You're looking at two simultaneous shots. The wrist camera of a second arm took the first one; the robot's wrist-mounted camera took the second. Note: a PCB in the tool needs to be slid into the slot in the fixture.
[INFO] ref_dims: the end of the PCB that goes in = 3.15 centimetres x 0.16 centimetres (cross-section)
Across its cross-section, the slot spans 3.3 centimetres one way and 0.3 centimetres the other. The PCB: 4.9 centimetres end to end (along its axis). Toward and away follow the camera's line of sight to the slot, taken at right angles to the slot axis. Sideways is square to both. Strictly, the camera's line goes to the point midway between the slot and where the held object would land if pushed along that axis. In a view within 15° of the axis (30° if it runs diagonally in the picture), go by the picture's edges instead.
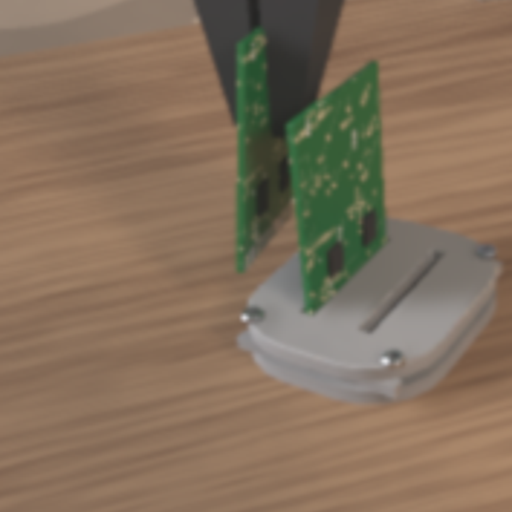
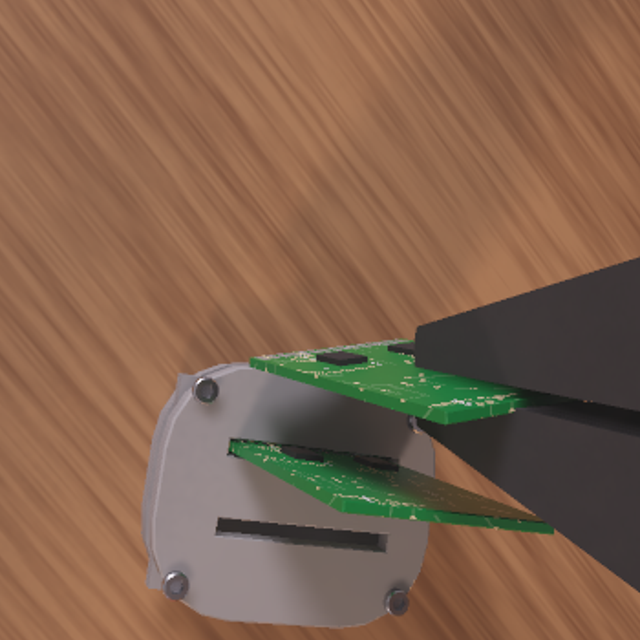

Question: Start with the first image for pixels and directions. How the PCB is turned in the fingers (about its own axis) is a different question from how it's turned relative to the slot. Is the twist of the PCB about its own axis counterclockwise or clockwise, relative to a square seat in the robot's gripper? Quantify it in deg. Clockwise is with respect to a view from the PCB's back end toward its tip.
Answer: 5° counterclockwise

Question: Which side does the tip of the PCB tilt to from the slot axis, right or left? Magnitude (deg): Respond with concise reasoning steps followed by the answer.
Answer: Tip at [266, 242]
30 mm back along its center line: [268, 111]
If it were straight, that would be at [251, 117]
The difference has a component of 16.9 px right
At about 4.94 px/mm, that's 16.9 / 4.94 = 3.4 mm
Its back end leans asin(3.4 / 30) = 7° that way, so its tip points left
So: 7° left

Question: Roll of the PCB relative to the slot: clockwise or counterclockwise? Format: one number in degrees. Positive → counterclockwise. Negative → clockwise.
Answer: +14

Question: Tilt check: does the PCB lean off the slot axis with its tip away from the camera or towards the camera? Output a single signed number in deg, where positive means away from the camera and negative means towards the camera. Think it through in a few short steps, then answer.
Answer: Tip at [266, 242]
30 mm back along its center line: [268, 111]
If it were straight, that would be at [251, 117]
The difference has a component of 6.5 px away from the camera
At about 2.21 px/mm, that's 6.5 / 2.21 = 2.9 mm
Its back end leans asin(2.9 / 30) = 6° that way, so its tip points towards the camera
So: -6

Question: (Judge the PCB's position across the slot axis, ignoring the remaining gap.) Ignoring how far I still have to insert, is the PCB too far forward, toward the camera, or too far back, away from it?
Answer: It's too far back.

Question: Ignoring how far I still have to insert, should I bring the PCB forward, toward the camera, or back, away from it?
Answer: I should bring it forward.

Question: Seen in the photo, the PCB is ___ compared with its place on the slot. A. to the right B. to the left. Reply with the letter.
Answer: B

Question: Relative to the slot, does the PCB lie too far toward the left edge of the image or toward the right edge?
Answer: It lies too far toward the left edge.

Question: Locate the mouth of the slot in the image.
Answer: [403, 288]

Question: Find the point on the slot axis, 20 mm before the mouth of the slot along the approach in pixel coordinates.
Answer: [400, 207]

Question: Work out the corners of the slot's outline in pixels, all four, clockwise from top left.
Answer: [433, 248], [445, 252], [370, 333], [357, 329]

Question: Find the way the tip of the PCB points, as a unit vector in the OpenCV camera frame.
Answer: [-0.08, 0.86, 0.50]

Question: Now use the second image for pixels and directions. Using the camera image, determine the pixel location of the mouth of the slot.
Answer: [305, 535]

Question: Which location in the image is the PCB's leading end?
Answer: [328, 352]

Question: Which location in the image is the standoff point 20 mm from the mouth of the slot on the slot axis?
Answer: [357, 570]

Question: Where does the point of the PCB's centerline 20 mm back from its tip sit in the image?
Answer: [400, 367]

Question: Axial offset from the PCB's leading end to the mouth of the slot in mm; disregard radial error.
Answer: 4.0 mm

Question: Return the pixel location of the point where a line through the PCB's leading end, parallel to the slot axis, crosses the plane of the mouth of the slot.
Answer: [319, 350]

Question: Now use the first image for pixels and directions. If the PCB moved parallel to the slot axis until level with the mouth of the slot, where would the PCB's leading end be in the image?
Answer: [268, 257]

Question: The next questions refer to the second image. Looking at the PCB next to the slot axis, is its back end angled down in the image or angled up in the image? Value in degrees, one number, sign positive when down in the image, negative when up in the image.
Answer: 0
